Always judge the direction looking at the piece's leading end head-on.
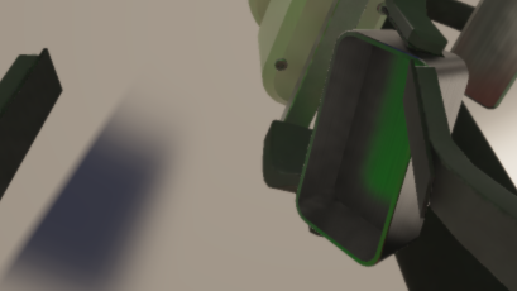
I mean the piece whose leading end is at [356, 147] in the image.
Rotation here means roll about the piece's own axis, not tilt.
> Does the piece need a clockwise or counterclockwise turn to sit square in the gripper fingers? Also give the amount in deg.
clockwise, 12°

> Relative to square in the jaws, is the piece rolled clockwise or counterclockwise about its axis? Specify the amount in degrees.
counterclockwise, 12°
